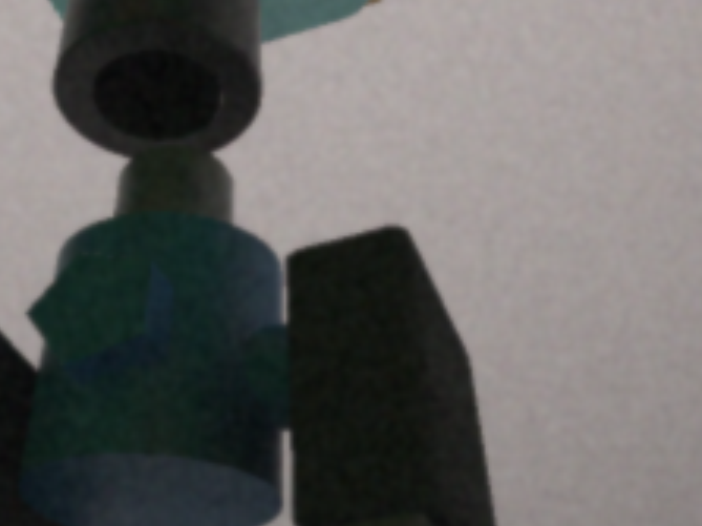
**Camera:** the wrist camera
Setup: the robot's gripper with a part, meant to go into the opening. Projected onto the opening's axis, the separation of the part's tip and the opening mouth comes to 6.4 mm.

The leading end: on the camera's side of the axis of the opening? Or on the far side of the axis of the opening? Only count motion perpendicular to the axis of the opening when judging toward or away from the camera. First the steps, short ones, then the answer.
Leading end at (177, 176), opening at (156, 97)
Gap along the axis ≈ 6.4 mm
Pushed straight in, it lands at (180, 127)
Its miss has a component of 28.2 px away from the camera
Scale that way ≈ 7.1 px/mm
Offset = 28.2 / 7.1 = 4.0 mm
Answer: far side

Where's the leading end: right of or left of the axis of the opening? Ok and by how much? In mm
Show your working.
Leading end at (177, 176), opening at (156, 97)
Gap along the axis ≈ 6.4 mm
Pushed straight in, it lands at (180, 127)
Its miss has a component of 25.9 px right
Scale that way ≈ 10.62 px/mm
Offset = 25.9 / 10.62 = 2.4 mm
Answer: right, 2.4 mm

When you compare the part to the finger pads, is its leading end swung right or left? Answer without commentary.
right

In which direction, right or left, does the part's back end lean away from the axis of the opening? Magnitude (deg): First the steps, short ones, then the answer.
Leading end at (177, 176)
30 mm back along its center line: (153, 468)
If it were straight, that would be at (157, 463)
The difference has a component of 3.5 px left
At about 13.74 px/mm, that's 3.5 / 13.74 = 0.3 mm
Its back end leans asin(0.3 / 30) = 1° that way, so its leading end points right
Answer: left, 1°

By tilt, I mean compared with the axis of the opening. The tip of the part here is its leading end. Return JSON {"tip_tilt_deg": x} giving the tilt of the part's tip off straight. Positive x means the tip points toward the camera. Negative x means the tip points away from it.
{"tip_tilt_deg": 2}

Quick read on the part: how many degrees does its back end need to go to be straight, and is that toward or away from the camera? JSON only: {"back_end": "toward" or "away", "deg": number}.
{"back_end": "toward", "deg": 2}

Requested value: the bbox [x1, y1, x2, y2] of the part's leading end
[125, 144, 228, 206]

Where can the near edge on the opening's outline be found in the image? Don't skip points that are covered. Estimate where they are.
(159, 51)

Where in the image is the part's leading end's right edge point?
(228, 179)

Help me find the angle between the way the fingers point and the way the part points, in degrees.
3°
